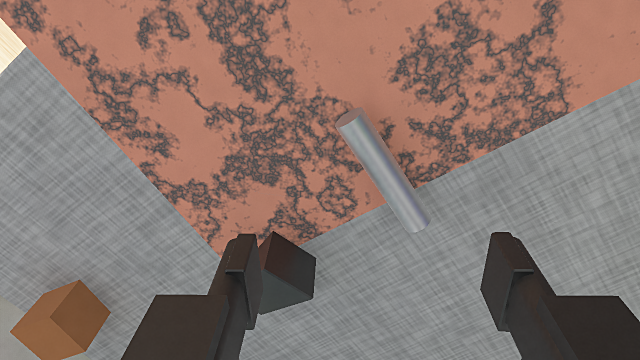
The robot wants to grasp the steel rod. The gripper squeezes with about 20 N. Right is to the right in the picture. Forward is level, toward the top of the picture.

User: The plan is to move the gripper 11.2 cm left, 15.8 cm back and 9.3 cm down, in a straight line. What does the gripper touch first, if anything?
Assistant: Nothing

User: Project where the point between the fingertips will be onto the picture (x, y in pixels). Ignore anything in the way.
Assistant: (198, 343)

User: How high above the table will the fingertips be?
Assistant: 7.2 cm

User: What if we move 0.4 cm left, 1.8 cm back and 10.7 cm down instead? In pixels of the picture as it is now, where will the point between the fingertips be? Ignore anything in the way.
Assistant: (350, 169)

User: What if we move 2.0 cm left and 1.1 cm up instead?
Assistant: (313, 282)

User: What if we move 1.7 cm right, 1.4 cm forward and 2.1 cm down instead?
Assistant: (413, 197)
